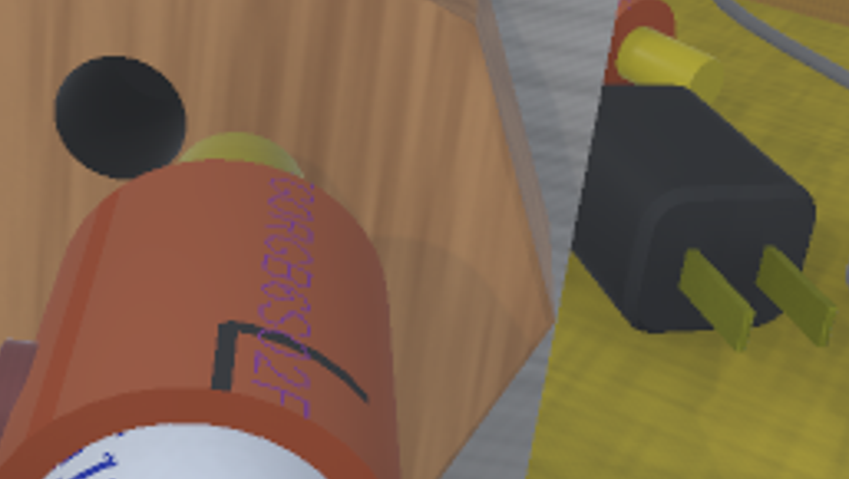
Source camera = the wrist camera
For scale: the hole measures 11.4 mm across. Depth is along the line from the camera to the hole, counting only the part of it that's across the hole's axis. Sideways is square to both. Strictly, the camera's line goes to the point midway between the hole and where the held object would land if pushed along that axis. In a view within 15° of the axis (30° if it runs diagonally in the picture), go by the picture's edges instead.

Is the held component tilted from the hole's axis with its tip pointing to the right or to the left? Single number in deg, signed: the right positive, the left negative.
-6.3

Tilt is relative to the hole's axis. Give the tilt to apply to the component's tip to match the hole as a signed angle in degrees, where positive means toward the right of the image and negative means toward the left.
+6.3°

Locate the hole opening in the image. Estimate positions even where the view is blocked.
(120, 118)

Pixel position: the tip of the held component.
(237, 191)

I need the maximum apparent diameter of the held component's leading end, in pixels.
130 px

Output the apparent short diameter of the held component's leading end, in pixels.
115 px

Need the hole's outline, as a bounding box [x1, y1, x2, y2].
[54, 55, 186, 179]

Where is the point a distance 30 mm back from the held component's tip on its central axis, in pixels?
(208, 417)

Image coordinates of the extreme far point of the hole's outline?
(94, 172)

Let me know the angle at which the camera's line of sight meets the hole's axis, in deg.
28.0°

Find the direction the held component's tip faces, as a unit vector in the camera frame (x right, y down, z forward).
[-0.01, -0.37, 0.93]

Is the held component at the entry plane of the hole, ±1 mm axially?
no

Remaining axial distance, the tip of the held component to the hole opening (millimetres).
5.6 mm

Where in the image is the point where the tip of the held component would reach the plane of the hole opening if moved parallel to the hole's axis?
(249, 161)

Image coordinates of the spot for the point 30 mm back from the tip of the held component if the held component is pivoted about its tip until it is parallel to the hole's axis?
(152, 410)
